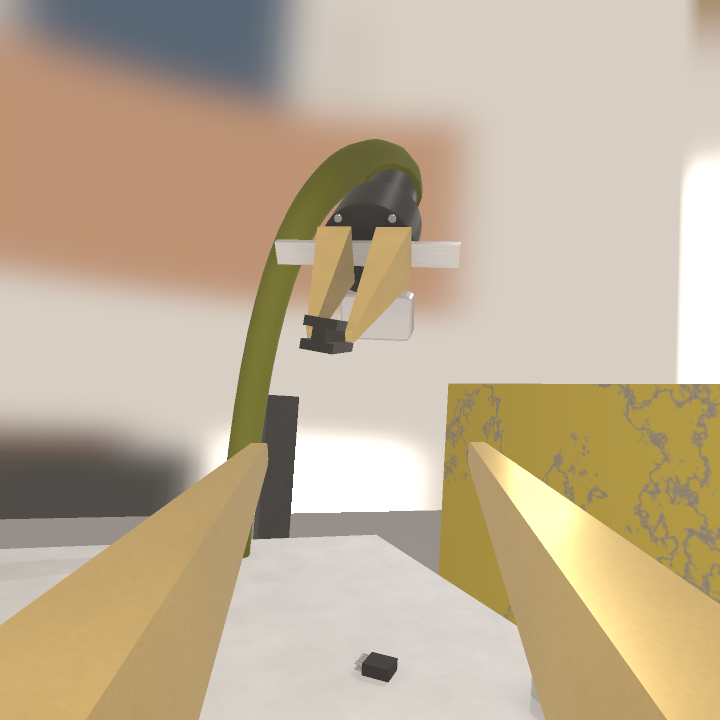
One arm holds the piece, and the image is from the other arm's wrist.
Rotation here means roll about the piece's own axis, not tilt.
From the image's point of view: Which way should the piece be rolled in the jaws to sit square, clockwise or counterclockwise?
Counterclockwise

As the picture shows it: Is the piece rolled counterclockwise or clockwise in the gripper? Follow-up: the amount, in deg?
7.4° clockwise

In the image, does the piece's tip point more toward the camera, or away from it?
Toward
